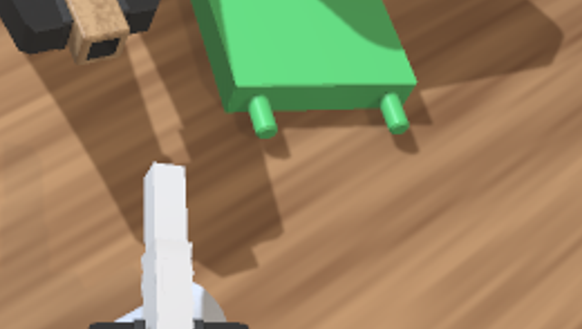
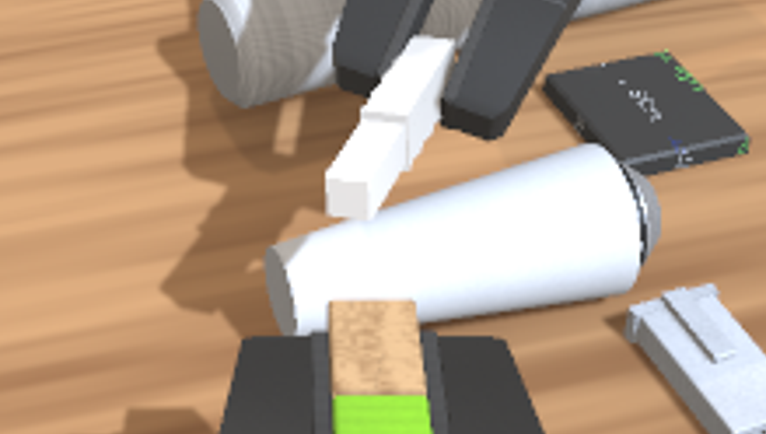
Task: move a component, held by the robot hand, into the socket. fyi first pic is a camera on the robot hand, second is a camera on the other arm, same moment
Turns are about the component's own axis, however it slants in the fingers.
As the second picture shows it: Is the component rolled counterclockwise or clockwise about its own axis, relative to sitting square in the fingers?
Counterclockwise
